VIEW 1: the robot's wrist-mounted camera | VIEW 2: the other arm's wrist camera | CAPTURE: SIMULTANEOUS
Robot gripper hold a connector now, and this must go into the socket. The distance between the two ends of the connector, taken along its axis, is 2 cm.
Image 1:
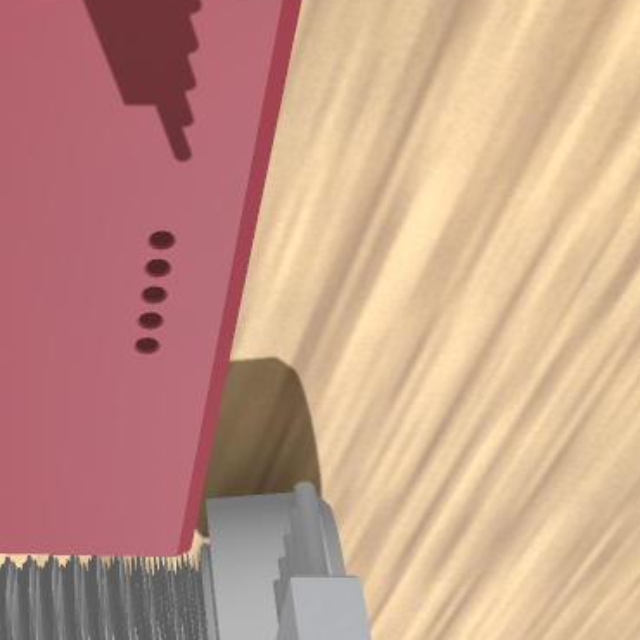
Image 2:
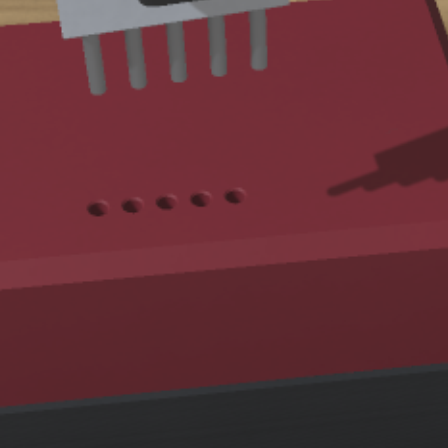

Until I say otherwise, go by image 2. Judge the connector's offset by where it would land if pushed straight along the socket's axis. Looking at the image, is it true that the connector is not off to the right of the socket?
No
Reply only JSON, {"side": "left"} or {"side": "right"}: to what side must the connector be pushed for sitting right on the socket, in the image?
{"side": "left"}
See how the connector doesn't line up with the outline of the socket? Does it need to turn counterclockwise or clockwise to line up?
clockwise
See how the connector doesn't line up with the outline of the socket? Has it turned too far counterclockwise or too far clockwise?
counterclockwise
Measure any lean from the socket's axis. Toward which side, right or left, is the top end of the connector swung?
left
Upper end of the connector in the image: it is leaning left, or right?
left
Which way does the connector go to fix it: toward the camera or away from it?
Away from the camera, 8 mm.
